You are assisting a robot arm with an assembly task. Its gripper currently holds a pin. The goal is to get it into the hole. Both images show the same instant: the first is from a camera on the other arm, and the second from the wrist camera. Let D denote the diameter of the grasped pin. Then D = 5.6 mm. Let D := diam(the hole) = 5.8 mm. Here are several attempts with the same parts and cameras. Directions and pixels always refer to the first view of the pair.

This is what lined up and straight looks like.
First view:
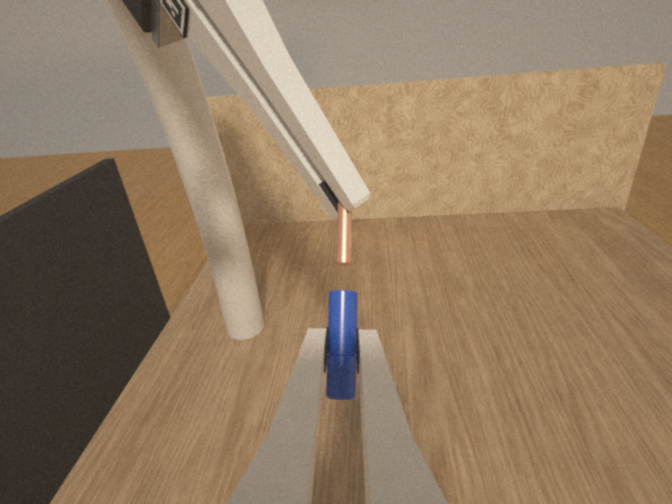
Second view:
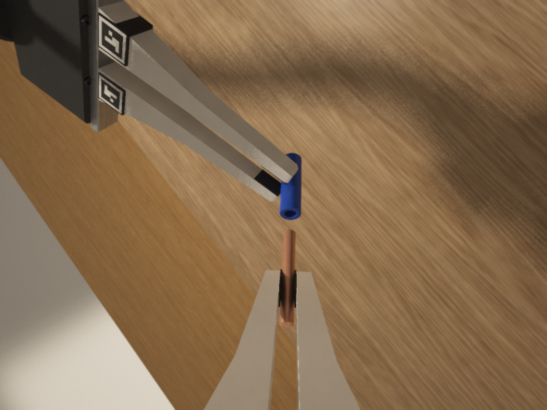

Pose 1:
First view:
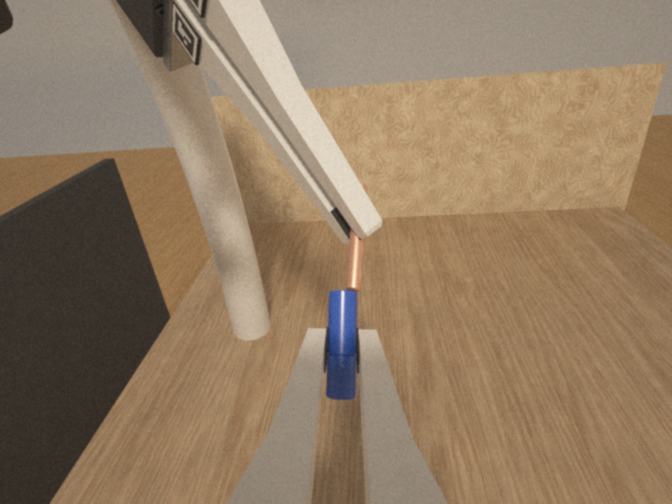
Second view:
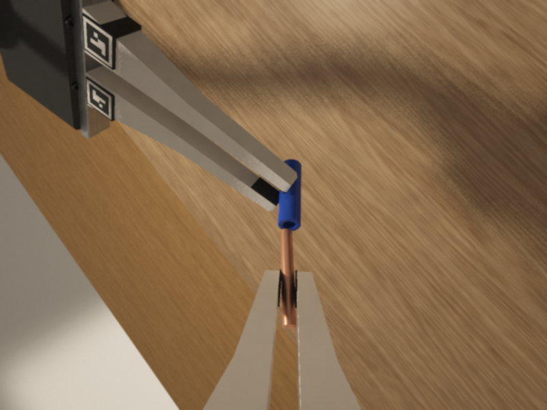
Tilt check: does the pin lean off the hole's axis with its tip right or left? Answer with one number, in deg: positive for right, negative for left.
-3
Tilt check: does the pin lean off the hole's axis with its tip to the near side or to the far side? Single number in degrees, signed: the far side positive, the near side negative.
-6
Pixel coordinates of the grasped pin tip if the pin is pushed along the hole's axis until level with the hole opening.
[353, 292]

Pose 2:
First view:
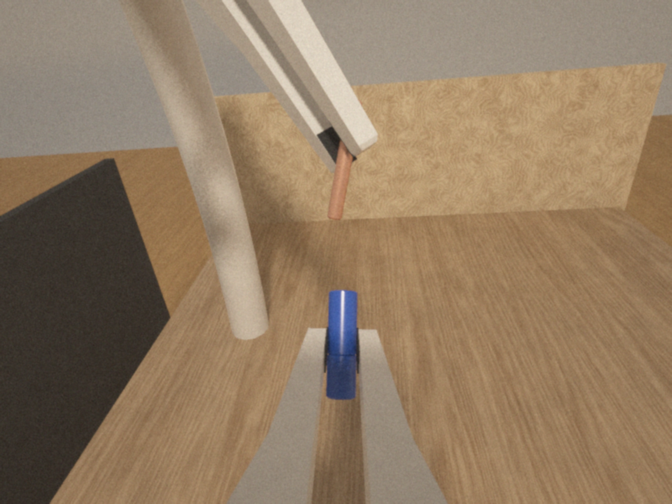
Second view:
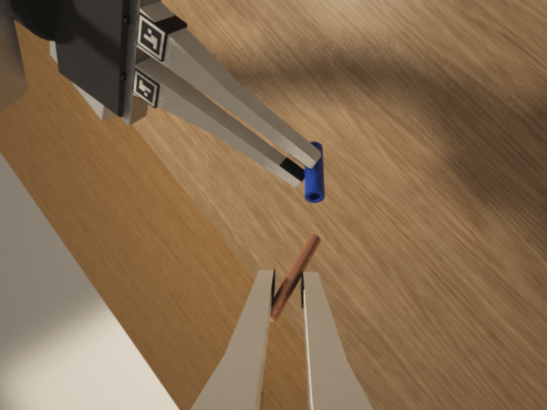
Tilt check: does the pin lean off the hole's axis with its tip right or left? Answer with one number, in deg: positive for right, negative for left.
-9
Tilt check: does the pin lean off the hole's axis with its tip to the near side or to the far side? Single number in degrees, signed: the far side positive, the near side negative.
25
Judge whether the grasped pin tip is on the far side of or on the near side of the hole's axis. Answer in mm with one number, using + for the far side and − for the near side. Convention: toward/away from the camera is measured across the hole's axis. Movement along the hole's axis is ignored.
-1.9
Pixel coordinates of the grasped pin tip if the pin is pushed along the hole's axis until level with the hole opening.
[332, 290]

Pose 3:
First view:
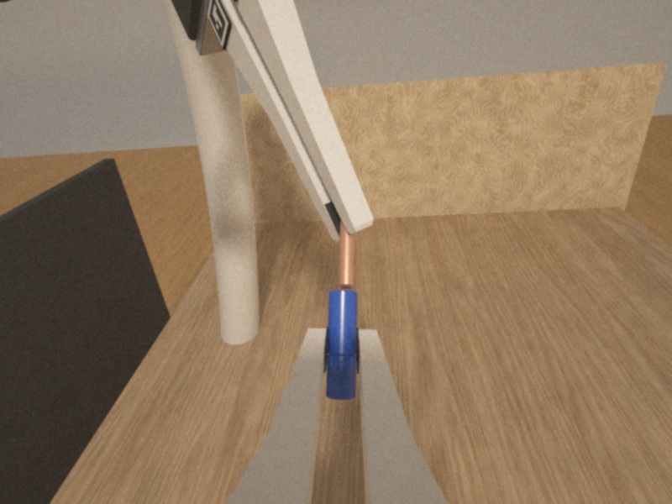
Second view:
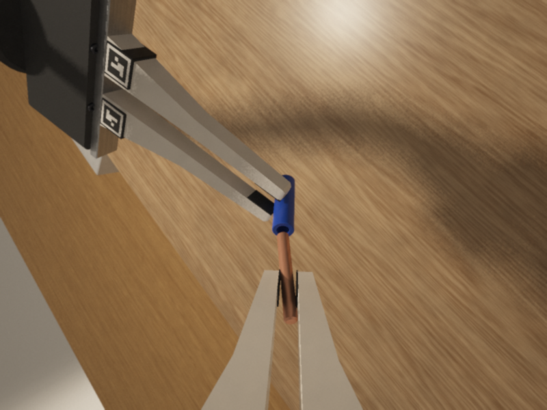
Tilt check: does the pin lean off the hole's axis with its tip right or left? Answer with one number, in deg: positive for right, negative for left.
0
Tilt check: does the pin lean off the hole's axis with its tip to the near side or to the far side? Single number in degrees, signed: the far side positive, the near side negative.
-7
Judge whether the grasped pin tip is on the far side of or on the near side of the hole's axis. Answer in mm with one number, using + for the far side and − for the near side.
0.4
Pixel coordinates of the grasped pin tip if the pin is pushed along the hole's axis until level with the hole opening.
[346, 291]

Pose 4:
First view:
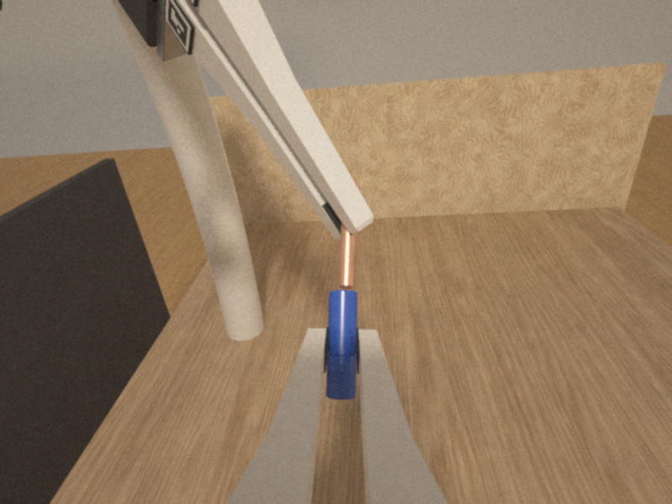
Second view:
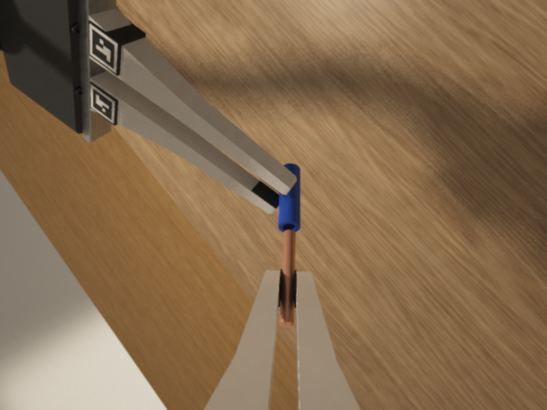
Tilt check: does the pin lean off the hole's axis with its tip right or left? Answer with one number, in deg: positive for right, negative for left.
-1
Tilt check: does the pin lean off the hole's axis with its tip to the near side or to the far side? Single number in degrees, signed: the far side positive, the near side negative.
0
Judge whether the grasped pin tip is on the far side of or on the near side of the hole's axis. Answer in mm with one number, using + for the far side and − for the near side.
0.8
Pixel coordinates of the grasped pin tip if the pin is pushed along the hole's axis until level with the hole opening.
[345, 292]

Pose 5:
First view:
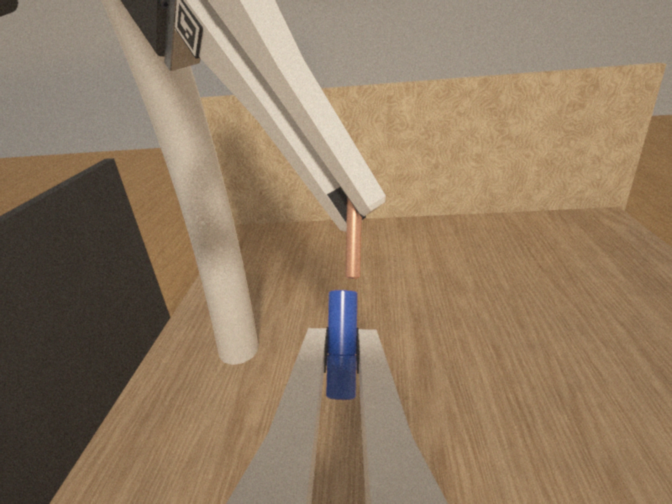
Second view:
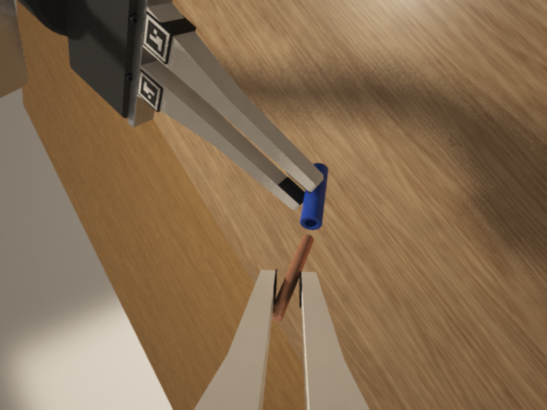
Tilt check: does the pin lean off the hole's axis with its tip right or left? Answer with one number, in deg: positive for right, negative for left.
0
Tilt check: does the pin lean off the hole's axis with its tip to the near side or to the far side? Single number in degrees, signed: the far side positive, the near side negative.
12
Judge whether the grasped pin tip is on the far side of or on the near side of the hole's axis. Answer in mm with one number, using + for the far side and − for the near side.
1.4
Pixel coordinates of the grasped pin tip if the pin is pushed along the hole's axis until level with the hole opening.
[352, 292]
